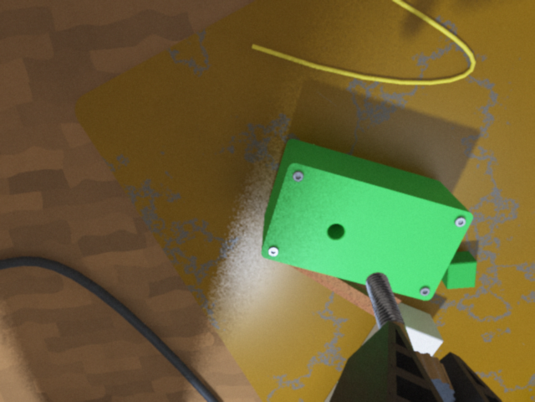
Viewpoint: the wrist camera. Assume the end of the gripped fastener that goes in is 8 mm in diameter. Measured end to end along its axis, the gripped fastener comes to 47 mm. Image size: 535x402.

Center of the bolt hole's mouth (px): (336, 231)
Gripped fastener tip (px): (376, 280)
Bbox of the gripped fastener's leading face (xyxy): [365, 271, 387, 289]
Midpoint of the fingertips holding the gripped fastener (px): (403, 357)
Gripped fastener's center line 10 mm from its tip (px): (383, 300)
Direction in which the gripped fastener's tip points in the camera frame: [0.00, -0.50, 0.87]
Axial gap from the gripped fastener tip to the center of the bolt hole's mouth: 59.4 mm
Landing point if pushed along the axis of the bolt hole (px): (351, 210)
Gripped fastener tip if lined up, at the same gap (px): (355, 307)
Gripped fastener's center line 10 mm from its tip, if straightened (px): (382, 297)
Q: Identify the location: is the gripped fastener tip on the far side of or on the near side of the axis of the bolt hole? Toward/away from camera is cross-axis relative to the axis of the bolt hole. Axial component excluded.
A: Near side
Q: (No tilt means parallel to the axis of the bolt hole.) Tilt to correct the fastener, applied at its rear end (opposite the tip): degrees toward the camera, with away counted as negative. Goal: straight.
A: 7°
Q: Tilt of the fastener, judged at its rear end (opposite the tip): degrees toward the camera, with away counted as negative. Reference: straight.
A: -7°
